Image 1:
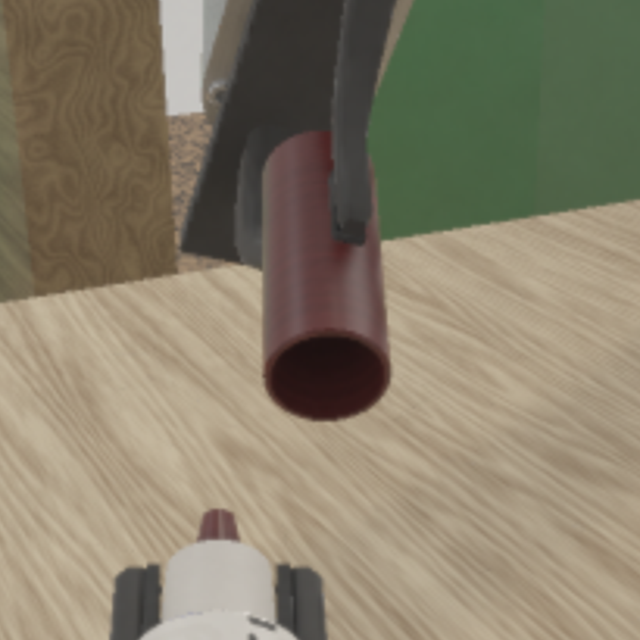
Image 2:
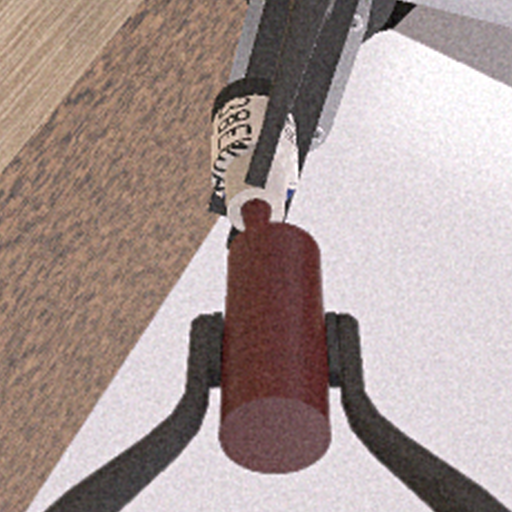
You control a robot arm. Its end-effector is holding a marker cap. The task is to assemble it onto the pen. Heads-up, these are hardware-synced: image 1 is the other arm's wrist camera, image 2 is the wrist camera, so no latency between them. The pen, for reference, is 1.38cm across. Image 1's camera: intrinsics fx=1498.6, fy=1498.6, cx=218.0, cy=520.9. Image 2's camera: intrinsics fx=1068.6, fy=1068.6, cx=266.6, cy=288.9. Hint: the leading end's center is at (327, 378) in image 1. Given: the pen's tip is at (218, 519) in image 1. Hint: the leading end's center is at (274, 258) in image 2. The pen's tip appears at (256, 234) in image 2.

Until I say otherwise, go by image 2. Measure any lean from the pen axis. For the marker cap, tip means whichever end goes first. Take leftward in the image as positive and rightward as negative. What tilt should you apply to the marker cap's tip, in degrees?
2°
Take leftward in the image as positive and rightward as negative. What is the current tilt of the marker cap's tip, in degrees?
-2°
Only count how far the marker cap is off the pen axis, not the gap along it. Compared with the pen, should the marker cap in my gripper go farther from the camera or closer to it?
It should go farther from the camera.
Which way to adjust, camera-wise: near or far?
Far.
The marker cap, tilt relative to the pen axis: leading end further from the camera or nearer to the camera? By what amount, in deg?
Further, 1 deg
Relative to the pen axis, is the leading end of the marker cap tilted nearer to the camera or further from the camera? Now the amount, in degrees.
Further, 1 deg
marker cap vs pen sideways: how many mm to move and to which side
3 mm, left
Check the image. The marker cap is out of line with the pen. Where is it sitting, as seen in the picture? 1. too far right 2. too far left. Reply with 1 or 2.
1
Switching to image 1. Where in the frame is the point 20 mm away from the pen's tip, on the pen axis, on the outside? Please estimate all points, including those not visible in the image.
(218, 399)
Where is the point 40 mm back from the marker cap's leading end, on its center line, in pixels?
(319, 192)
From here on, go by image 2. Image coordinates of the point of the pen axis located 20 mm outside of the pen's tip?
(258, 299)
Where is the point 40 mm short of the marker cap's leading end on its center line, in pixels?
(274, 420)
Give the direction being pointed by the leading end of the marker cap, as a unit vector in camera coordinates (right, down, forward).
[0.00, -0.64, 0.77]
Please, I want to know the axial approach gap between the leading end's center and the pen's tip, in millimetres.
25 mm
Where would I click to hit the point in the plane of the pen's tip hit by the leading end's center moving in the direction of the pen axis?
(270, 178)
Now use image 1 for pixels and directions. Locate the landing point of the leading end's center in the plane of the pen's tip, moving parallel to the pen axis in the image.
(336, 523)
